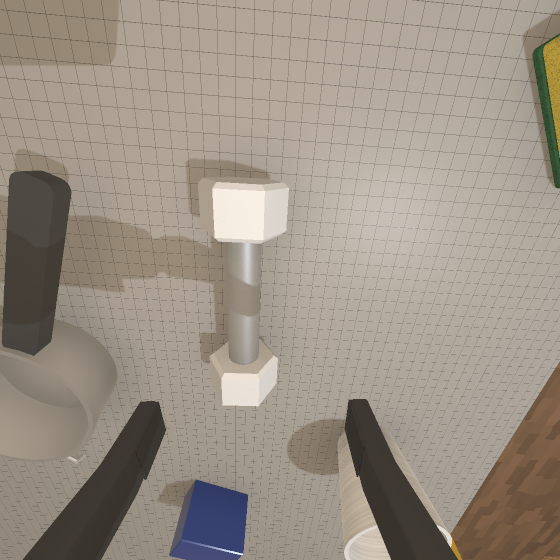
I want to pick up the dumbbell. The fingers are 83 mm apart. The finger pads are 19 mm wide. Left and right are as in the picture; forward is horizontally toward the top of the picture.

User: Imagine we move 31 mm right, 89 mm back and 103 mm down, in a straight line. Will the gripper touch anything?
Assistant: Yes
